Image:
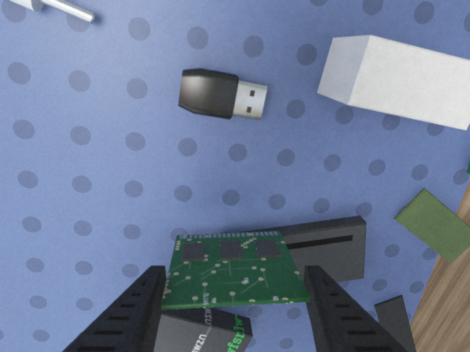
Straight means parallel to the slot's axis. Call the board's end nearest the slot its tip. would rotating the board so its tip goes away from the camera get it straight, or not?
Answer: no
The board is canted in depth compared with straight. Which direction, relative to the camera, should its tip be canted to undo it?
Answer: Toward the camera
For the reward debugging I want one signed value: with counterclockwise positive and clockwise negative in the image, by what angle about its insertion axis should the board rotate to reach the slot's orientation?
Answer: 6°
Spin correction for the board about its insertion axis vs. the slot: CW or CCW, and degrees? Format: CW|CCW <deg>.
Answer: CCW 6
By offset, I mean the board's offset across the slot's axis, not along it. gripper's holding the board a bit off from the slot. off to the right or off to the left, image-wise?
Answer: to the left
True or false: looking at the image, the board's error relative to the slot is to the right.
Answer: False
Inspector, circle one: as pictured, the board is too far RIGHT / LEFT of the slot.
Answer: Left
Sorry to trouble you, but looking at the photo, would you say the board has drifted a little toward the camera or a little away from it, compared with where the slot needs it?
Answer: toward
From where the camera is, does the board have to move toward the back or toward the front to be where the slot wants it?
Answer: back
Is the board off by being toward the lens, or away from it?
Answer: Toward the lens, 18.5 mm.
